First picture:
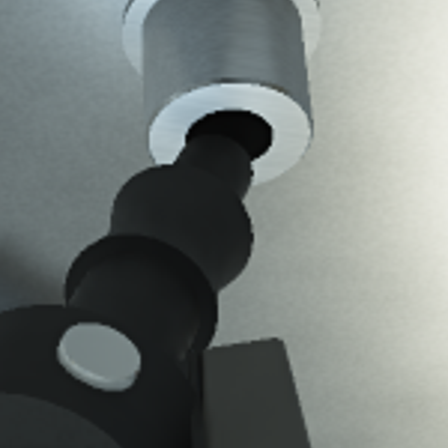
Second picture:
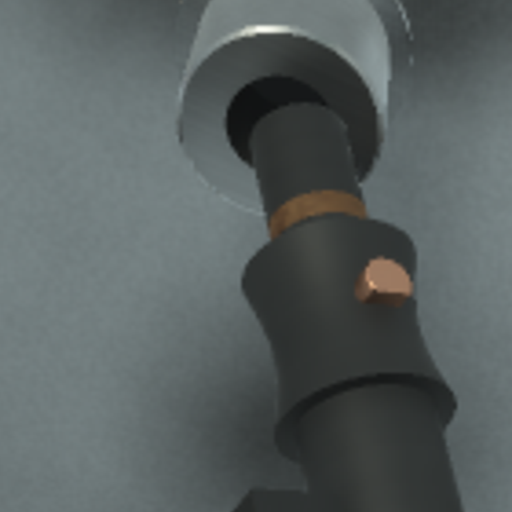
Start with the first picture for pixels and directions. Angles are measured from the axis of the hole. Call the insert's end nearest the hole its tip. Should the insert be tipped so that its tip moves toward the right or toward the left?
Its tip should move toward the left.

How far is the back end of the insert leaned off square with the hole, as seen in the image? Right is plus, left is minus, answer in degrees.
-15.4°

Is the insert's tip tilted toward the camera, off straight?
No.

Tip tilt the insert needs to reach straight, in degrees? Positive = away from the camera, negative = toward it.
-25.6°

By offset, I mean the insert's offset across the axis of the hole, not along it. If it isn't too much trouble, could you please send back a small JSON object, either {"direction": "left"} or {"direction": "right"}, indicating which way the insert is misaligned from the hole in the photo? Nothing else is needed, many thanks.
{"direction": "left"}

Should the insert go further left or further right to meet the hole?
right

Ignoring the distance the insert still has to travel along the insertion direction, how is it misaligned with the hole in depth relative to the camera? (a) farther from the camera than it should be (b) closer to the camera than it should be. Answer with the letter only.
a

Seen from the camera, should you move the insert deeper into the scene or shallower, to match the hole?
Shallower

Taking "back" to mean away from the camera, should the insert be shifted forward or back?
forward
